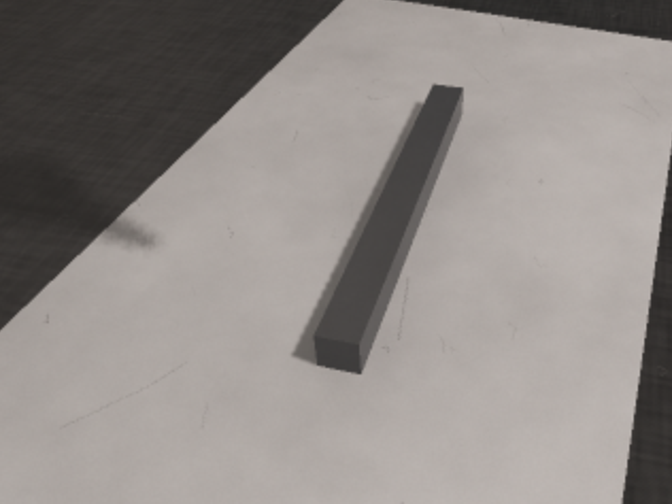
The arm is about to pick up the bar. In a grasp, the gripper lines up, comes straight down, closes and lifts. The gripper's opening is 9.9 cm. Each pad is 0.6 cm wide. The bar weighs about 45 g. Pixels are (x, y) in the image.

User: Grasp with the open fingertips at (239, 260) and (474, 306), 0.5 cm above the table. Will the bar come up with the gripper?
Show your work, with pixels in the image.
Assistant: Way in: clear.
The fingers overlap it by 1.1 cm from their tips.
Width at the pads: 1.6 cm
Once gripped, the pads press on it head-on.
Weight: about 45 g
Center of mass: (404, 200), 5.2 cm horizontally from the middle of where it's gripped
The pads can hold that.
Answer: Yes
